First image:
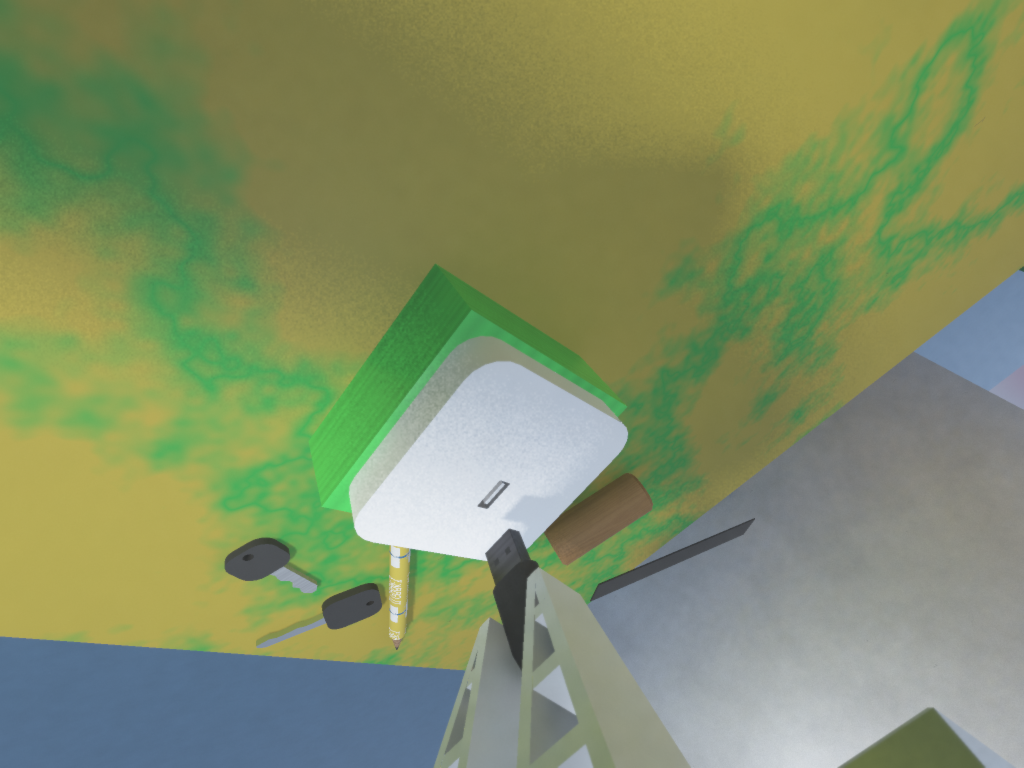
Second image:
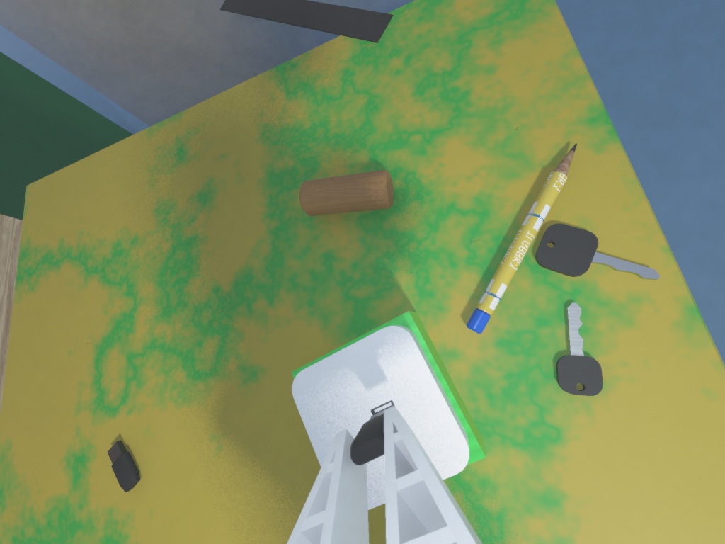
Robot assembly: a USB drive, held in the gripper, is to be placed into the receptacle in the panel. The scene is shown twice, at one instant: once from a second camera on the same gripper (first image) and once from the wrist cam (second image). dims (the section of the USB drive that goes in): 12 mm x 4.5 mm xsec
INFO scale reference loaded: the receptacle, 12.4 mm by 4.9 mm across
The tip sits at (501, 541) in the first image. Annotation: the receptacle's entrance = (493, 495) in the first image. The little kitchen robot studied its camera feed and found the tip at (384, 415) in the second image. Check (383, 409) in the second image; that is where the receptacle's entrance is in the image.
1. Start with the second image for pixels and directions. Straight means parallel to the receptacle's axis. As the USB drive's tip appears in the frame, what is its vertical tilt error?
Tip tilted up

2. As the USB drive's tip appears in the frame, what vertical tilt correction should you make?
Tip tilted down

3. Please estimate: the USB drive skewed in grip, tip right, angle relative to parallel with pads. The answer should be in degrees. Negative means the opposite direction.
-2

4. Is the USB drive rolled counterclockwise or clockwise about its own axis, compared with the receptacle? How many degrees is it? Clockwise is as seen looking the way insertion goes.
counterclockwise, 1°

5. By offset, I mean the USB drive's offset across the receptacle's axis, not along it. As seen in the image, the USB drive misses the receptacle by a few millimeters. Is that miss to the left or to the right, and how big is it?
To the right, 4.0 mm

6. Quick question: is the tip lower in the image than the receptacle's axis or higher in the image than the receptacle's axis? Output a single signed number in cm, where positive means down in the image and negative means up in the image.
-0.17

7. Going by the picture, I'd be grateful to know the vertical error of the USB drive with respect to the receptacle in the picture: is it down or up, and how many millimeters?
Up, 1.7 mm

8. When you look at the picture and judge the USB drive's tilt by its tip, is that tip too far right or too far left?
The tip is too far left.

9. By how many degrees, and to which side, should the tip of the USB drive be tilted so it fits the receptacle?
3° to the right
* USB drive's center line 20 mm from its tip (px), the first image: (524, 602)
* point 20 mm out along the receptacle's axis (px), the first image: (517, 545)
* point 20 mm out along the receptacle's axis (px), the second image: (373, 422)
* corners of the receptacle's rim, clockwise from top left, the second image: (370, 410), (392, 399), (396, 409), (374, 419)
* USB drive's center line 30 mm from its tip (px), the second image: (371, 444)
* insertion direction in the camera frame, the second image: [0.28, 0.13, 0.95]
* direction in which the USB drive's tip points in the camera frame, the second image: [0.23, 0.09, 0.97]
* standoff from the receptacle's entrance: 1.52 cm
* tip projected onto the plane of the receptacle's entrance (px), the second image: (391, 406)
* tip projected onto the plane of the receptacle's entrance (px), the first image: (484, 503)
